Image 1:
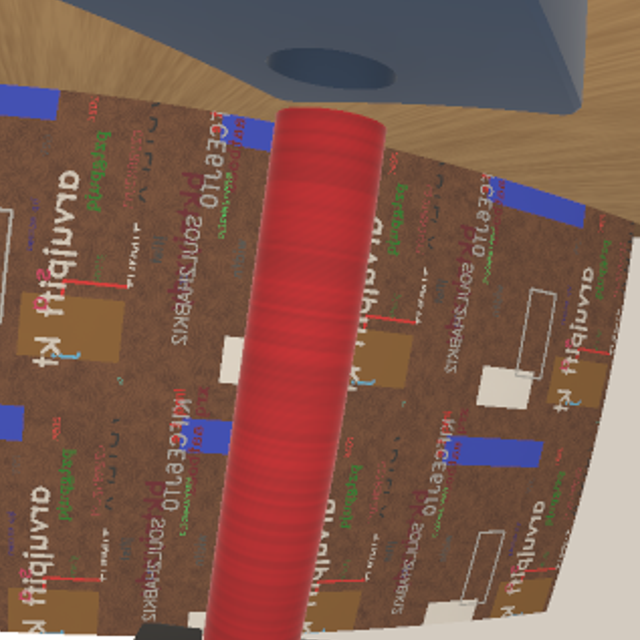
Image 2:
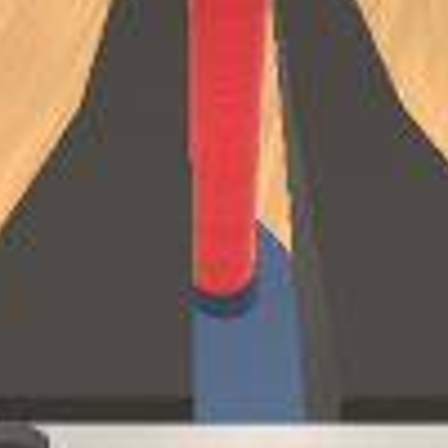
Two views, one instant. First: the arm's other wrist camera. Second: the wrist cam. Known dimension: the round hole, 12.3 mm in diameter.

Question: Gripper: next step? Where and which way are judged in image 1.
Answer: It's lined up and straight, so slide it straight in.
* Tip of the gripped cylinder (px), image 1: [331, 122]
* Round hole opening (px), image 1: [331, 70]
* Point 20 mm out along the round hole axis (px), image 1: [302, 277]
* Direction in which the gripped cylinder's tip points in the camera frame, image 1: [0.14, -0.97, -0.20]
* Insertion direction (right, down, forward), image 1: [0.14, -0.97, -0.20]
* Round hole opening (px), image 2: [223, 283]
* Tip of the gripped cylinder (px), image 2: [220, 263]
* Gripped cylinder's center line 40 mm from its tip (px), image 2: [225, 69]
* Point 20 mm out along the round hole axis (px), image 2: [225, 195]
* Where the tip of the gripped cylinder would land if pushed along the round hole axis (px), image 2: [219, 285]
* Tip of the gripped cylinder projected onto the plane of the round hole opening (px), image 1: [338, 70]
